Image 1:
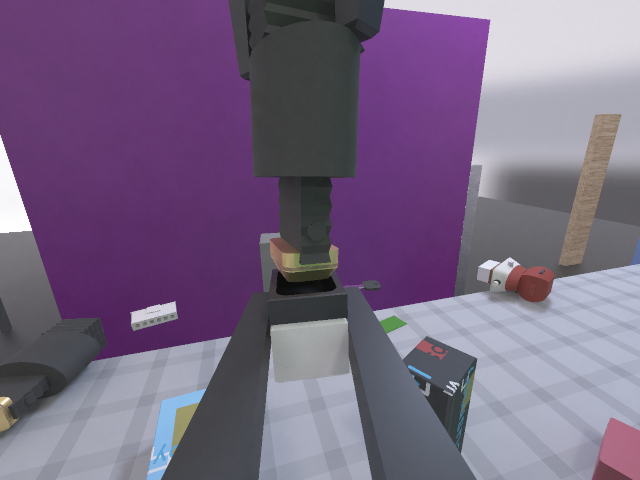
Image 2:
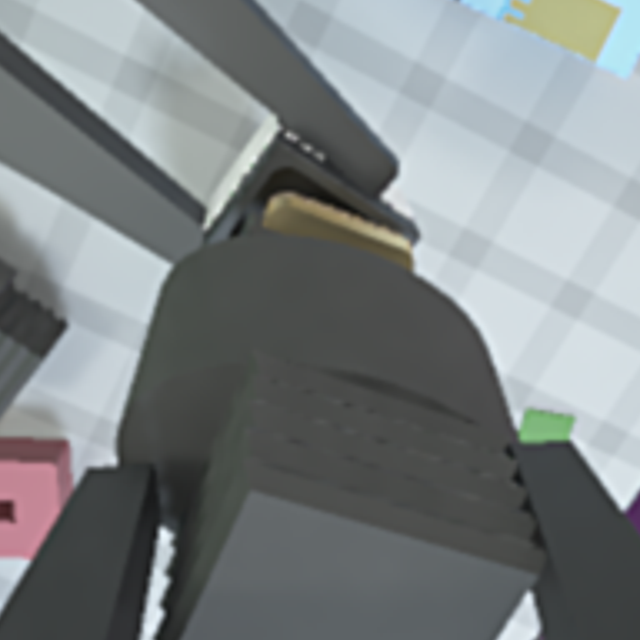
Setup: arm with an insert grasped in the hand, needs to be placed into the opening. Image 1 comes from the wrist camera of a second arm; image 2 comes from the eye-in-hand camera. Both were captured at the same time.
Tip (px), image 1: (301, 271)
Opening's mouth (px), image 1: (304, 279)
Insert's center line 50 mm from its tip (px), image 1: (301, 121)
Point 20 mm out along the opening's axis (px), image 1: (300, 222)
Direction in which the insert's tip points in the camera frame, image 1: [-0.01, 0.98, 0.20]
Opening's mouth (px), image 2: (313, 243)
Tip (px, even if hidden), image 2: (326, 251)
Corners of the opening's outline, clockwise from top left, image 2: (281, 158), (404, 241), (342, 321), (219, 245)
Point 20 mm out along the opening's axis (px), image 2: (318, 288)
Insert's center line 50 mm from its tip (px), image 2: (334, 409)
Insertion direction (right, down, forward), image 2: [-0.12, -0.39, 0.91]
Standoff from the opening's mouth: 2 mm
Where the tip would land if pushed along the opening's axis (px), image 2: (326, 247)
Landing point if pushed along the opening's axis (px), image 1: (302, 277)
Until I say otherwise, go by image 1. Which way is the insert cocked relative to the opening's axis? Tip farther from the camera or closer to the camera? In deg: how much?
Closer, 0.1 degrees
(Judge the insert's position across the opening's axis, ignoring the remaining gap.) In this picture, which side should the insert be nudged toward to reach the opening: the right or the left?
It should be nudged toward the right.
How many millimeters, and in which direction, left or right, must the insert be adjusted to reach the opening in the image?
1 mm, right
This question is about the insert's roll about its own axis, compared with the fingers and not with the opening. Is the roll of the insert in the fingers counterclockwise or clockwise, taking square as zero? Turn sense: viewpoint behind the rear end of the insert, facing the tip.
Clockwise
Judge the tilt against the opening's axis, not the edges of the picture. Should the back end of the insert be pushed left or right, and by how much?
Left, 3.4°
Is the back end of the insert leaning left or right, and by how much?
Right, 3.4°
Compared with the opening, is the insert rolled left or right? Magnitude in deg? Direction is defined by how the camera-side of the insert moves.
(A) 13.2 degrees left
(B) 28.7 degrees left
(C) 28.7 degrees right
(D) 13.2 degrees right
D
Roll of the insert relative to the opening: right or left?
Right
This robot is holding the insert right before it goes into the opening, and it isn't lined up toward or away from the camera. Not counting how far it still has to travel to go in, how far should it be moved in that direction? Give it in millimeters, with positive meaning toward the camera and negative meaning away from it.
+2 mm
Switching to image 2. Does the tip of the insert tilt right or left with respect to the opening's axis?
Right
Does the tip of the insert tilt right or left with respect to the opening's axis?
Right
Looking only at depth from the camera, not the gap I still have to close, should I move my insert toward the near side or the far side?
Toward the near side.
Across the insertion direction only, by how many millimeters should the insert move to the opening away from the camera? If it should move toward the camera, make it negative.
-1 mm
